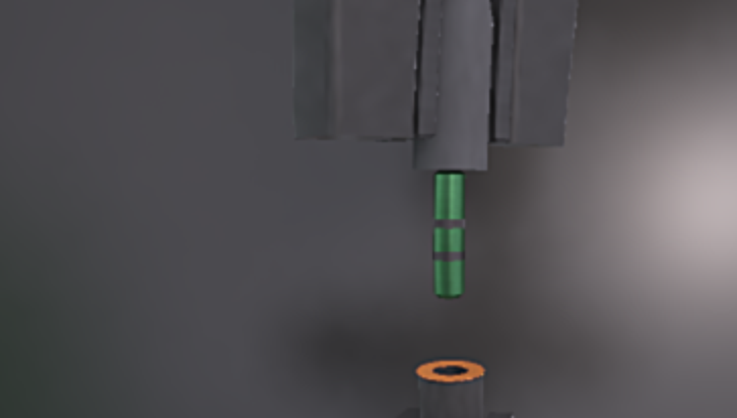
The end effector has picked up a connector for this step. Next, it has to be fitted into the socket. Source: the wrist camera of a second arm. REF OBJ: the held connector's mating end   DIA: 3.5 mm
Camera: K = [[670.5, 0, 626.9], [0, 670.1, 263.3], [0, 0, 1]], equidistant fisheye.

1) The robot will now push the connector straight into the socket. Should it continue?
Yes. It's lined up and straight, so slide it straight in.

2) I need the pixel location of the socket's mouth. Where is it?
(450, 370)

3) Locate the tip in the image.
(448, 296)

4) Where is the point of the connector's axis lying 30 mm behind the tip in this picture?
(455, 24)

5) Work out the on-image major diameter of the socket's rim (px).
37 px

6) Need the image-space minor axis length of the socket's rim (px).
11 px

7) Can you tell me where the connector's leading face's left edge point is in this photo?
(438, 296)

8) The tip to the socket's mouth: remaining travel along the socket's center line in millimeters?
8.5 mm

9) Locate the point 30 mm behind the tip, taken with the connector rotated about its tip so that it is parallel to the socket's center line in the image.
(455, 24)

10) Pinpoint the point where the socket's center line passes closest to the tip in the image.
(448, 296)

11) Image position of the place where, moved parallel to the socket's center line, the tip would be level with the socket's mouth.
(450, 370)

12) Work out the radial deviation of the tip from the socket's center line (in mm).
0.0 mm
